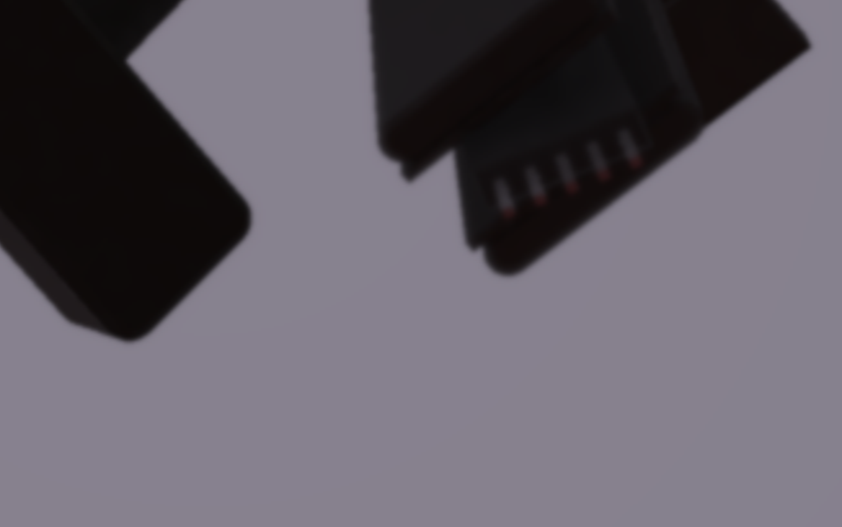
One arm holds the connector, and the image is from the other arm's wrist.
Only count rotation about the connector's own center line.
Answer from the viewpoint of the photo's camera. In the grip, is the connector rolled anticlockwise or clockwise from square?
clockwise
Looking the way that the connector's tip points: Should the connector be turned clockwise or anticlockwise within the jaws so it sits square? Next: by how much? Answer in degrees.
18.5° clockwise
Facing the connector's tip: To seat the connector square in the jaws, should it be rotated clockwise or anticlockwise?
anticlockwise
